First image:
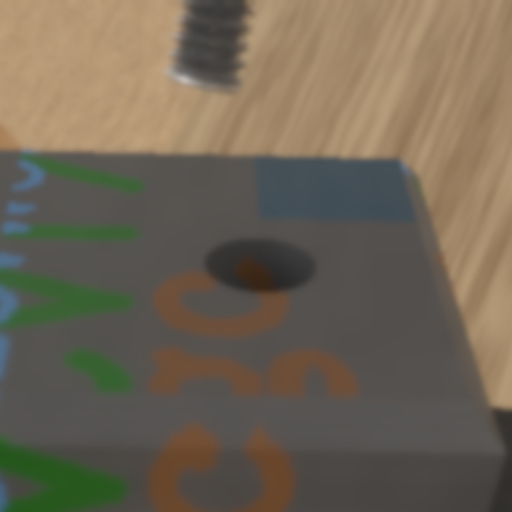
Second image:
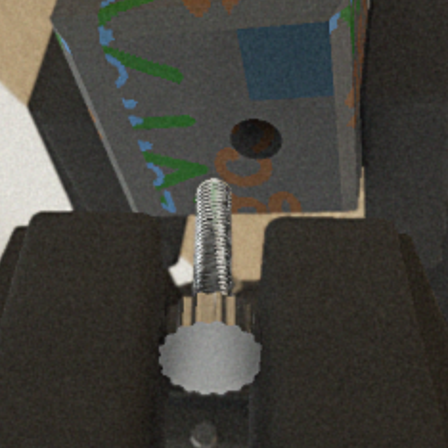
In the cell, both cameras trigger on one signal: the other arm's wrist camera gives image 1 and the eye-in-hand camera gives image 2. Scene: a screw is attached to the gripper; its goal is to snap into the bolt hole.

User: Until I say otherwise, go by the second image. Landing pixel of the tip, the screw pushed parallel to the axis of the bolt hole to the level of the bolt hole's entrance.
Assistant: (225, 135)
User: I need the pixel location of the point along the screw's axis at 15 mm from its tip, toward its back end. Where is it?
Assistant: (211, 317)
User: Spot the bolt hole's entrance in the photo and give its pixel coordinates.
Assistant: (255, 139)
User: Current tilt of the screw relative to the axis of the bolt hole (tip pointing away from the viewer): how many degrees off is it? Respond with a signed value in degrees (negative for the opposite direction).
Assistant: 15
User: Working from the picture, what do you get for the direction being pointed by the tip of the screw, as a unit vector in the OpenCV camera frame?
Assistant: [0.02, -0.78, 0.63]
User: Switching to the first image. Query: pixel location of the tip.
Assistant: (202, 83)
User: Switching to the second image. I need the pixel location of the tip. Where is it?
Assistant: (214, 193)
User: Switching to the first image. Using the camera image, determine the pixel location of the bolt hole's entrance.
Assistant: (260, 264)
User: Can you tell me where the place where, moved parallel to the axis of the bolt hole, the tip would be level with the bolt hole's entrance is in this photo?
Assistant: (197, 256)
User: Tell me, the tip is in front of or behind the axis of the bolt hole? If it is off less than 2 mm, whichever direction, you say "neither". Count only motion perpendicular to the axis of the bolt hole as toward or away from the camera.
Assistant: neither
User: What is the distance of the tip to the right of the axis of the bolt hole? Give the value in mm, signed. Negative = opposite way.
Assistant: -3
